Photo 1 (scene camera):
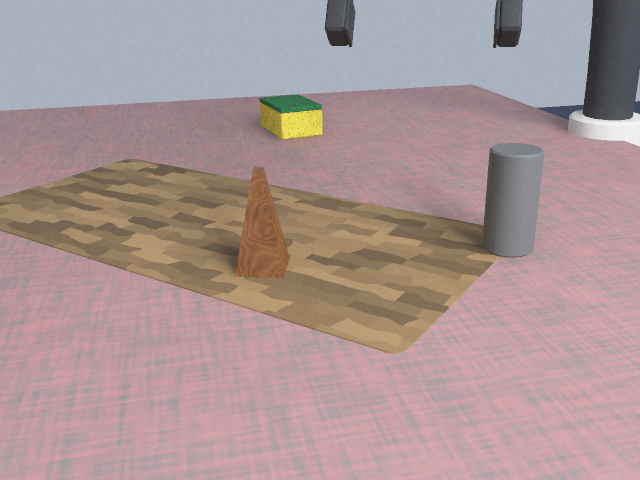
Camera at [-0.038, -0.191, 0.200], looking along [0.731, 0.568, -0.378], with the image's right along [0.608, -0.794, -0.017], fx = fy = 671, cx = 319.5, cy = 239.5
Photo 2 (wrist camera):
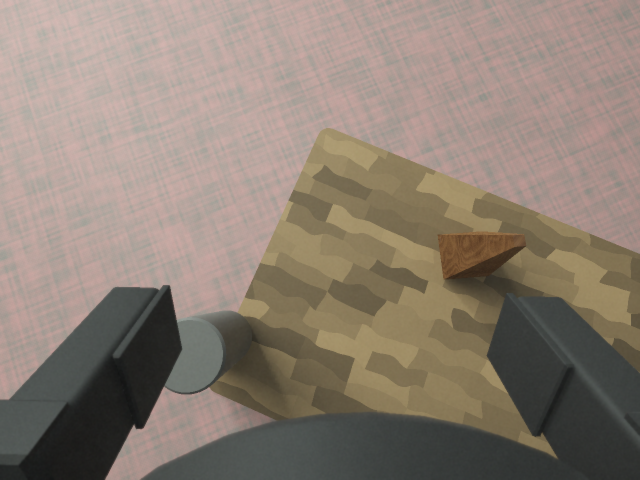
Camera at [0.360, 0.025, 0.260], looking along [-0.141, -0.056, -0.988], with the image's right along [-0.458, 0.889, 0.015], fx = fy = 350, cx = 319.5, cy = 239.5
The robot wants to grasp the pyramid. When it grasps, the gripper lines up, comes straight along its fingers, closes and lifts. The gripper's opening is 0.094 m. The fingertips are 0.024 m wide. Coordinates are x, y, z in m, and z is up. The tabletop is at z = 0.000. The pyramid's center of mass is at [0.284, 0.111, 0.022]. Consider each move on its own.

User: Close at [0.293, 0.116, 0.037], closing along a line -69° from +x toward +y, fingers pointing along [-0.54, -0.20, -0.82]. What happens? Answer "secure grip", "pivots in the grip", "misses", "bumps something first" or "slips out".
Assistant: secure grip

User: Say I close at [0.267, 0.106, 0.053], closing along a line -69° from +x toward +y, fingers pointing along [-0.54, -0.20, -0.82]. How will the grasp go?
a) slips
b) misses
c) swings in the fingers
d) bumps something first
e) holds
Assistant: e

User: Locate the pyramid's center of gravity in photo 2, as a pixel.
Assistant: [476, 251]

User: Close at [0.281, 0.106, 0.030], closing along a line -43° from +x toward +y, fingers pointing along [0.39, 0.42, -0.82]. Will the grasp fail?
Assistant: No.

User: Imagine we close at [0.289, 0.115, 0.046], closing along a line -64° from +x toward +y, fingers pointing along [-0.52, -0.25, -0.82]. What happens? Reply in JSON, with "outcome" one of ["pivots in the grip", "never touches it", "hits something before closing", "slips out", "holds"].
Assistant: {"outcome": "holds"}

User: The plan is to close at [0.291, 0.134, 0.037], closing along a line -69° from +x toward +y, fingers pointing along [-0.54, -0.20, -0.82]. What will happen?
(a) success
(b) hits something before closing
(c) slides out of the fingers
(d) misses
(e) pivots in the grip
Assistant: c

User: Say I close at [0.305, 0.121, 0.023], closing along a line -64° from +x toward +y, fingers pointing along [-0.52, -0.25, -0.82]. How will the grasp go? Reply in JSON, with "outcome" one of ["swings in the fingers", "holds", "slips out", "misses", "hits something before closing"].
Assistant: {"outcome": "misses"}

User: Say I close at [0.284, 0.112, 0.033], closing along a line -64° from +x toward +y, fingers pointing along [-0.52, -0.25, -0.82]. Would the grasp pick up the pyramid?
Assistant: Yes.

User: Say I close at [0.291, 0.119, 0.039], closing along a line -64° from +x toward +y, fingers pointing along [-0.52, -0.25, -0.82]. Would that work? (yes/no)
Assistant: yes
